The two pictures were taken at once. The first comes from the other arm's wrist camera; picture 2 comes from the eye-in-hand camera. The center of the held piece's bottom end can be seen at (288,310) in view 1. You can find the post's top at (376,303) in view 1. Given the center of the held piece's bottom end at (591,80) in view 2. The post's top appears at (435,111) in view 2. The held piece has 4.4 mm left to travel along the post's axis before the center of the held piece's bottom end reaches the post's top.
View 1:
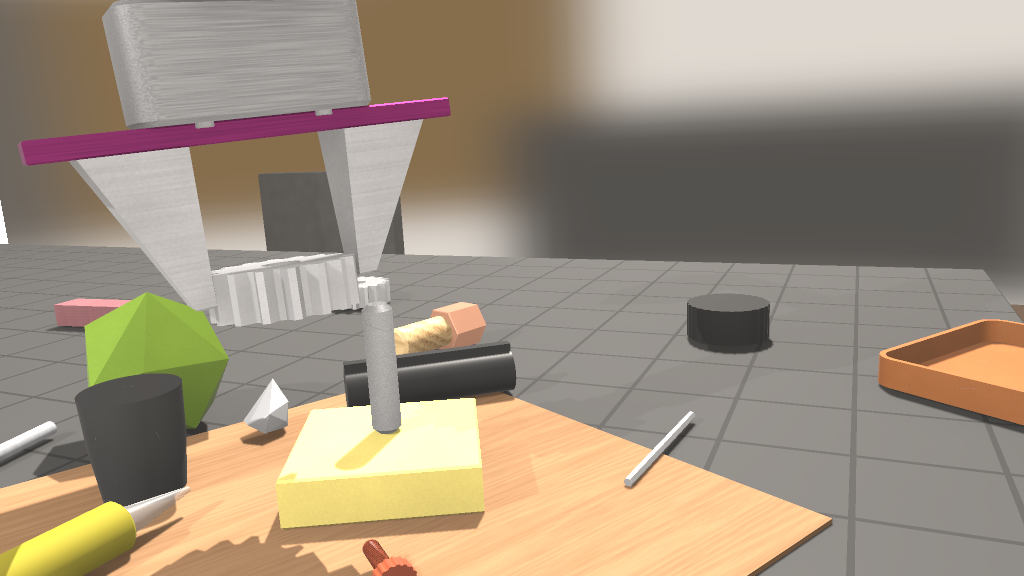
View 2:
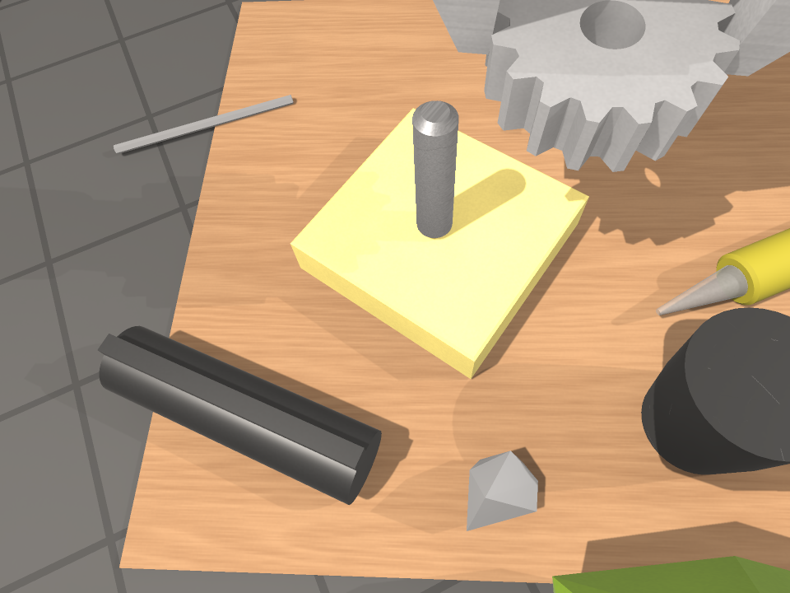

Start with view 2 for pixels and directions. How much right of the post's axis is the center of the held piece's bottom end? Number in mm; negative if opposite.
31.7
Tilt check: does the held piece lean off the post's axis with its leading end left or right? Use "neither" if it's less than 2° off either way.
neither
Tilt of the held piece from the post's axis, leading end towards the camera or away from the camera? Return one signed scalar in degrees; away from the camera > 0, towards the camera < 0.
4.9
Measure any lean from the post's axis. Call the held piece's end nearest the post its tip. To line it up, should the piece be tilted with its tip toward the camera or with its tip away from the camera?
Tilt it 4.9° with its tip toward the camera.
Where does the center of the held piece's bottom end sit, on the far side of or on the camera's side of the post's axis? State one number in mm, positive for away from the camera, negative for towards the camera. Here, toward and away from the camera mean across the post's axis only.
9.6
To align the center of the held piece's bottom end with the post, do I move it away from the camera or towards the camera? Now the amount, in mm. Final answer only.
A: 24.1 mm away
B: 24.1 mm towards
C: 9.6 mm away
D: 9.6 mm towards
D
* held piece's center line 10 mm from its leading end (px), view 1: (283,279)
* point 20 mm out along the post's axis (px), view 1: (371,246)
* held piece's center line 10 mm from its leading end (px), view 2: (604,44)
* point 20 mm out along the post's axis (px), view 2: (436,34)
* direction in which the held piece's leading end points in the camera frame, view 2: [0.06, 0.36, 0.93]
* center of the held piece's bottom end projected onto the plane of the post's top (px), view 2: (586,96)
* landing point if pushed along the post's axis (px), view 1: (289,324)
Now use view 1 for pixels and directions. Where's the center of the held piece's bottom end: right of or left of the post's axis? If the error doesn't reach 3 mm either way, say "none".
left
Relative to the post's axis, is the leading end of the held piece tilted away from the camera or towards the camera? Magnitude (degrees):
towards, 4.5°
